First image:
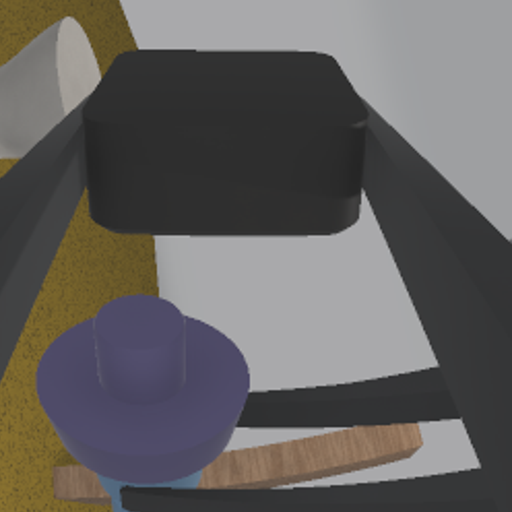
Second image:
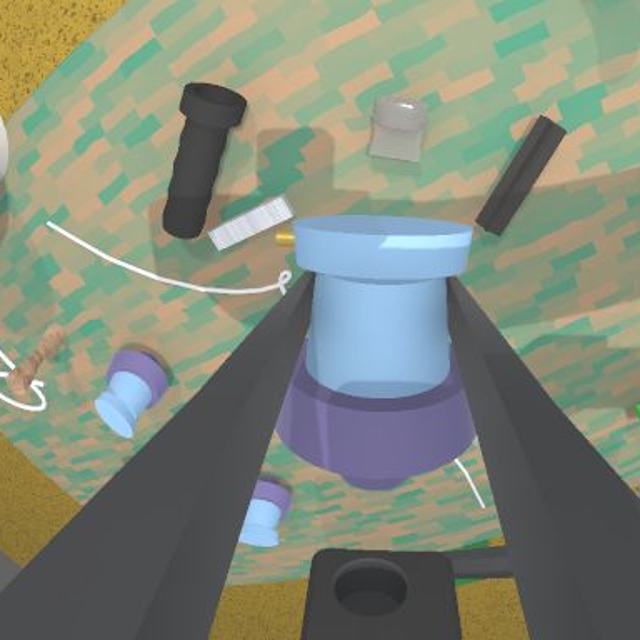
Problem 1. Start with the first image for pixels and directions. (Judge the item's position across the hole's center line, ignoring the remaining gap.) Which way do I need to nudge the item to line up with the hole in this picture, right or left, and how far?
Right, 12.9 mm
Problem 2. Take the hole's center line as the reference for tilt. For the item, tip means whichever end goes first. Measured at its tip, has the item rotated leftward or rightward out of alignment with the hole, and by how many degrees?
Rightward, 2°
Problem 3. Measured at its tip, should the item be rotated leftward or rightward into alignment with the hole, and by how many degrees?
Leftward, 2°
